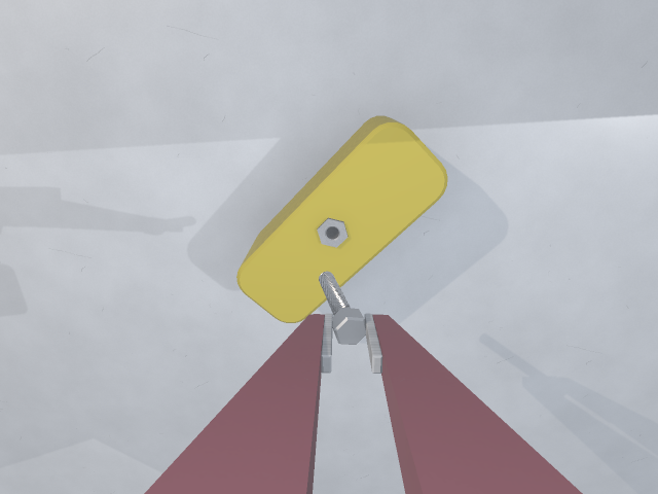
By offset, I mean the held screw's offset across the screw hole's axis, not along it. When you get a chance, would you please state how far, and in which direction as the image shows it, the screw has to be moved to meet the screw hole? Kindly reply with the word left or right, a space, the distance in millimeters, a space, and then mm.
right 1.7 mm
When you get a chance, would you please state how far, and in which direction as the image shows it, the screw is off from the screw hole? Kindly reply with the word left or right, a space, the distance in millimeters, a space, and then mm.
left 1.7 mm
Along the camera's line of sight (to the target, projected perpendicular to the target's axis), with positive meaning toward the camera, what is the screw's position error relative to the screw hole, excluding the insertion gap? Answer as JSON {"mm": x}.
{"mm": -2.0}
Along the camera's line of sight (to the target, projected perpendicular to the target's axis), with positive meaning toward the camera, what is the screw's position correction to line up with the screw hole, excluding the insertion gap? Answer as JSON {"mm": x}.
{"mm": 2.0}
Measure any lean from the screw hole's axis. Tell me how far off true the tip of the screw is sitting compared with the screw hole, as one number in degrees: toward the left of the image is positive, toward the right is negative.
14.1°
